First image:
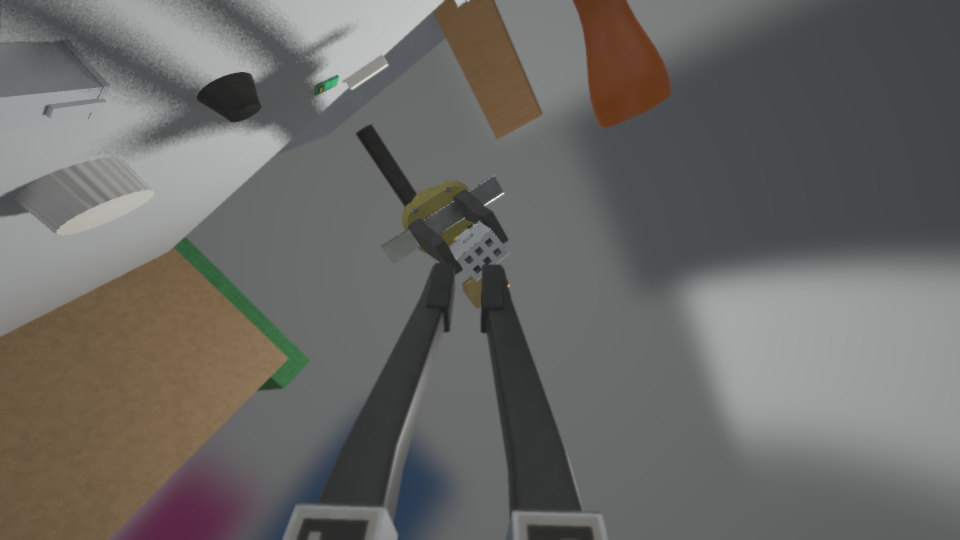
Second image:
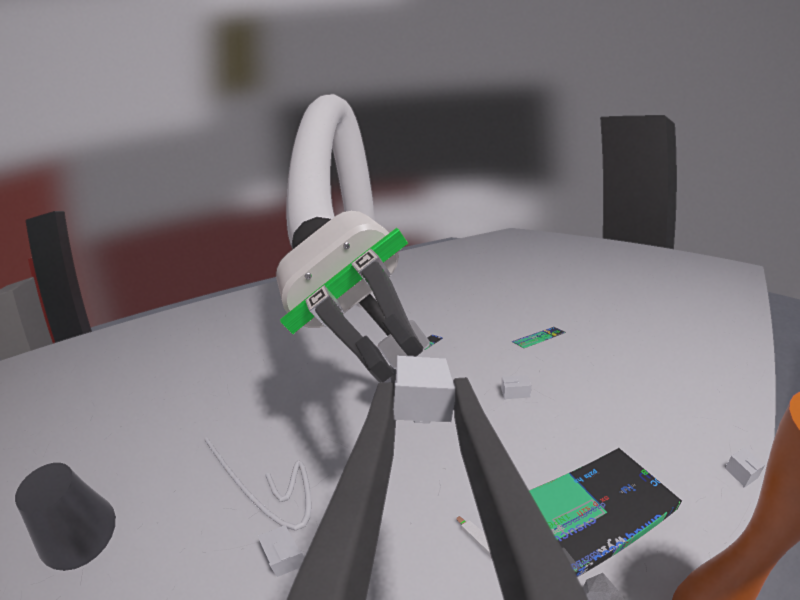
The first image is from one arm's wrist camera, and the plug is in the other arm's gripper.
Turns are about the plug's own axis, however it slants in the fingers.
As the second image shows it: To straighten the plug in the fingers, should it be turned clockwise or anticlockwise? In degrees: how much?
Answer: 9 degrees anticlockwise
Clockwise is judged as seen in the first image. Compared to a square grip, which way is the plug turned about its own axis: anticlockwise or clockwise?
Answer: anticlockwise
